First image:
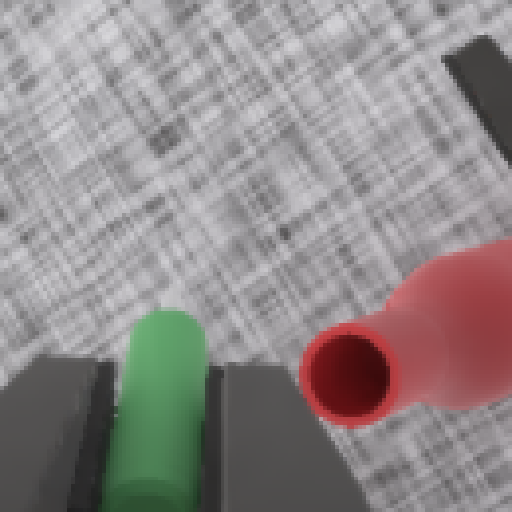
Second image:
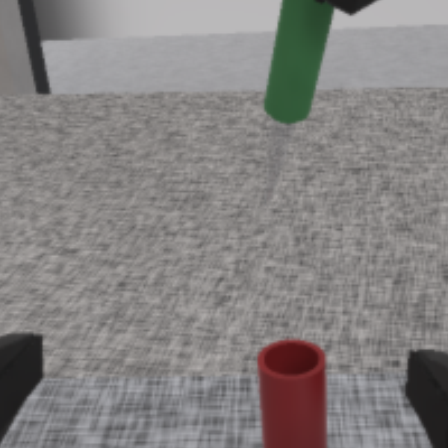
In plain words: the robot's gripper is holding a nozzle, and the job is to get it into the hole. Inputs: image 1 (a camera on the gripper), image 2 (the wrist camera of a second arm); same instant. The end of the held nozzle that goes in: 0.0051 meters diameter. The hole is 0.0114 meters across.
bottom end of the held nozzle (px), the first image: (174, 286)
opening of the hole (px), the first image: (349, 376)
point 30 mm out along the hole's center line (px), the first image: (271, 406)
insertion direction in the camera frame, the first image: [0.42, -0.04, 0.91]
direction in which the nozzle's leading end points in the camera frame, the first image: [0.06, -0.22, 0.97]
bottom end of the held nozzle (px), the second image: (266, 204)
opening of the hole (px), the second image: (291, 358)
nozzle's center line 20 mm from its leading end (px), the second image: (282, 129)
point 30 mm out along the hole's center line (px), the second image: (286, 226)
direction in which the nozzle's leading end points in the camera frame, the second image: [-0.08, 0.63, 0.77]
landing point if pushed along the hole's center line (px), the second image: (272, 310)
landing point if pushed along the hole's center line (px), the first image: (251, 271)

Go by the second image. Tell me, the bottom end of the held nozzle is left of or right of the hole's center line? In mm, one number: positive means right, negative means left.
-3.6

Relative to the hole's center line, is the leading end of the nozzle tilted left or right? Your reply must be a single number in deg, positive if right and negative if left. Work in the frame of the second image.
-11.0

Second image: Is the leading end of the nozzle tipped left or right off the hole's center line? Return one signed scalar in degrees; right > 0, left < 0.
-11.0

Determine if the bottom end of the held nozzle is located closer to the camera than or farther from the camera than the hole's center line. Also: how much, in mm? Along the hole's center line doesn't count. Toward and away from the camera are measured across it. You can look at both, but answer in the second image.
19.3 mm farther

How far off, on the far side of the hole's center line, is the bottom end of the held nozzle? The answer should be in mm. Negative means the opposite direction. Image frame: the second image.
19.3

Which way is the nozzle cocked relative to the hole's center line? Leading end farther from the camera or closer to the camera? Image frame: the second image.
farther

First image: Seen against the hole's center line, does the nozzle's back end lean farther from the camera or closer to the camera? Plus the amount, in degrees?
17.6° closer
